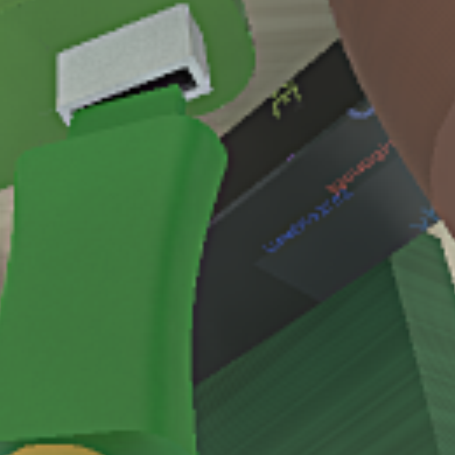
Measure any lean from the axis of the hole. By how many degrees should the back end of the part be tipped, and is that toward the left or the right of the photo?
10°, toward the right.

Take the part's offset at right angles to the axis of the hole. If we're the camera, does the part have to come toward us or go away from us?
away from us

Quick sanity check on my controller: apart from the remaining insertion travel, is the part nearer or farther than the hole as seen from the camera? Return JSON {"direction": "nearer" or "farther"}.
{"direction": "nearer"}

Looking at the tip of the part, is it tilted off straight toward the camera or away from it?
Toward
